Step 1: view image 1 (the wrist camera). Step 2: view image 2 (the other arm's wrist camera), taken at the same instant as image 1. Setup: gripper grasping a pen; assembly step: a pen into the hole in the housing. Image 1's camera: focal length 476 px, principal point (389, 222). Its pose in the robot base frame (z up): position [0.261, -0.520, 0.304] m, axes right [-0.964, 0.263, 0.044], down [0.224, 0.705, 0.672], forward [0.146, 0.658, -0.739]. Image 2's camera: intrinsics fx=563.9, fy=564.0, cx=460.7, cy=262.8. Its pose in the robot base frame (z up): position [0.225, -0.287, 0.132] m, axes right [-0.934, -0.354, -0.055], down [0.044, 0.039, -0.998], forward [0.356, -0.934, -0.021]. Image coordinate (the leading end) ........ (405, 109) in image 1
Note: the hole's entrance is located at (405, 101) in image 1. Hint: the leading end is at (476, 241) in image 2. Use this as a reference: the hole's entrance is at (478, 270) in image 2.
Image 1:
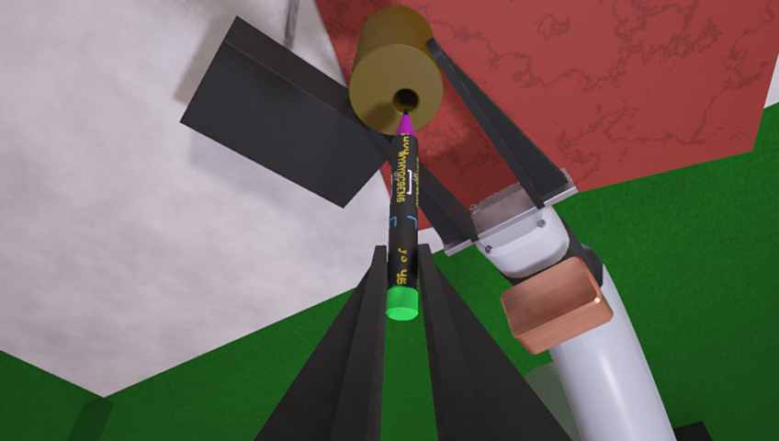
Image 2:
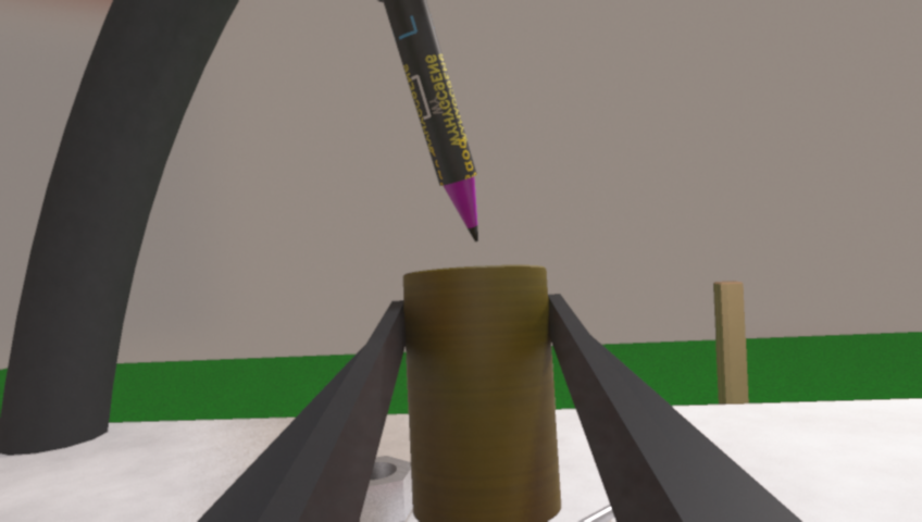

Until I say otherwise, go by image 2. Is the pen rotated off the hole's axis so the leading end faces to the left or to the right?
right
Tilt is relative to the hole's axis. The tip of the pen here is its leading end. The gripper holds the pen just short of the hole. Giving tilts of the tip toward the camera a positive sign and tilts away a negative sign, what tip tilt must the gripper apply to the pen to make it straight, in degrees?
+18°
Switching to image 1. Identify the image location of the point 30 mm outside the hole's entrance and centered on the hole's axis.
(406, 135)
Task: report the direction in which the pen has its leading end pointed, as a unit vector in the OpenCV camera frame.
[0.03, -0.86, 0.50]
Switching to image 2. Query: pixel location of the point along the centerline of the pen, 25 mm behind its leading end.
(448, 147)
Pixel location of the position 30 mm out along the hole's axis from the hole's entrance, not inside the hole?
(472, 156)
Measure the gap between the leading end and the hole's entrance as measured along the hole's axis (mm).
7
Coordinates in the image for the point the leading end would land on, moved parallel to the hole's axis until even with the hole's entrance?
(478, 269)
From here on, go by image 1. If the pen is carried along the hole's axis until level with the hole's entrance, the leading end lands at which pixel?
(405, 102)
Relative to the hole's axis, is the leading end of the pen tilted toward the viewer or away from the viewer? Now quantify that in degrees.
22 deg toward
